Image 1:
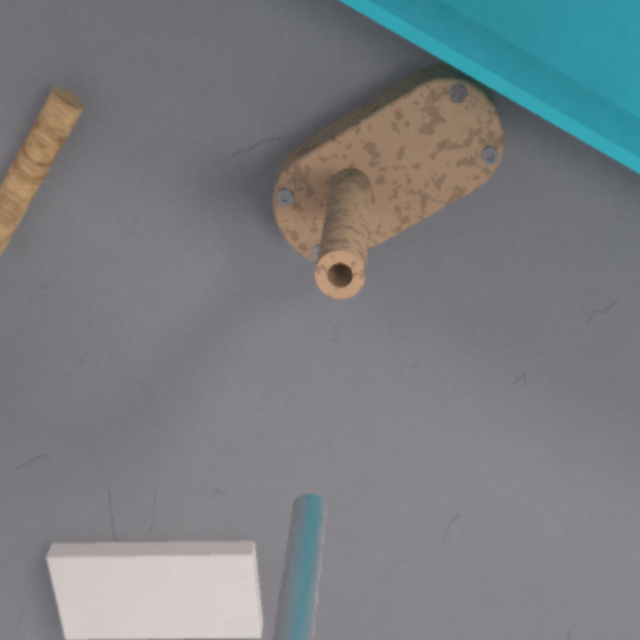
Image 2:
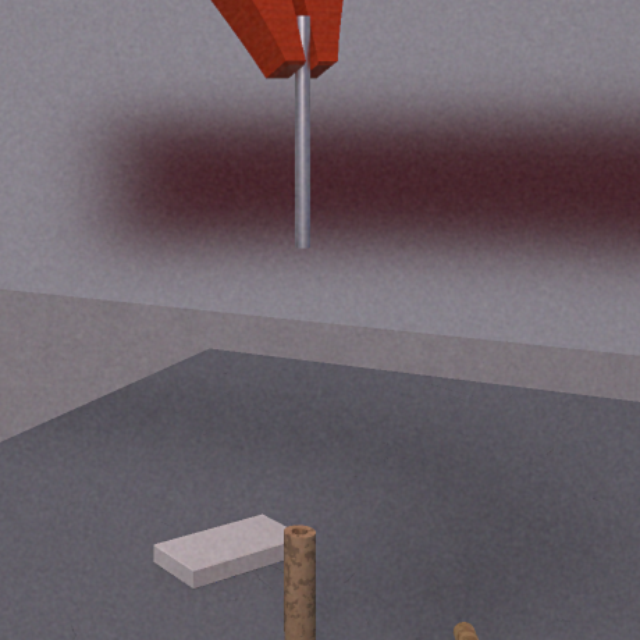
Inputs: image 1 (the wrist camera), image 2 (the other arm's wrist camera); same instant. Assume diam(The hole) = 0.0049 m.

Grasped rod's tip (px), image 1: (309, 508)
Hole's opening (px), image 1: (340, 275)
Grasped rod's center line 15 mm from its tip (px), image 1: (300, 575)
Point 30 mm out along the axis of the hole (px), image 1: (331, 340)
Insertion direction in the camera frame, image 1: [0.02, -0.57, 0.82]
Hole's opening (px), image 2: (299, 531)
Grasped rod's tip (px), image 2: (302, 247)
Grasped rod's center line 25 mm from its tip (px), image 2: (302, 163)
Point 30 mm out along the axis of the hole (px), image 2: (299, 434)
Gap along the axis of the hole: 87.1 mm
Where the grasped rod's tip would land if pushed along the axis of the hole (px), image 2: (303, 534)
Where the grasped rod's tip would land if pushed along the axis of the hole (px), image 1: (340, 264)
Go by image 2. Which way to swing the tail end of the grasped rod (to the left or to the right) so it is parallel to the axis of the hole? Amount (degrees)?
0.0°
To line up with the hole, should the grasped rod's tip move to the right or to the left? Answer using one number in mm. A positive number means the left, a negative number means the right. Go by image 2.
1.2
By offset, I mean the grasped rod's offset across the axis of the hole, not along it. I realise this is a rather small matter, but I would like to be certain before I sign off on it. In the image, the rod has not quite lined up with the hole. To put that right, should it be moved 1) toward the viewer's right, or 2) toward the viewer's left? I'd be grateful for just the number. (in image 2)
2
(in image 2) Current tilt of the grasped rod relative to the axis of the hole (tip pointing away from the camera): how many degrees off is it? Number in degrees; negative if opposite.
0.0
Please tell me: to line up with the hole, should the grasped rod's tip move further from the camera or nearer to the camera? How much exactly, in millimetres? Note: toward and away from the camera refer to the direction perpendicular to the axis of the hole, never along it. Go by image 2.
1.7 mm further
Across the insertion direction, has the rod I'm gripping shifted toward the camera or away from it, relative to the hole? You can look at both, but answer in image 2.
It has shifted toward the camera.
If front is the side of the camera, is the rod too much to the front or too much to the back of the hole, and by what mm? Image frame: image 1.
Too much to the front, 2.1 mm.
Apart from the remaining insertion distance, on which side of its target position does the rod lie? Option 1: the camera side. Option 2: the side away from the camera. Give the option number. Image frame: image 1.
1
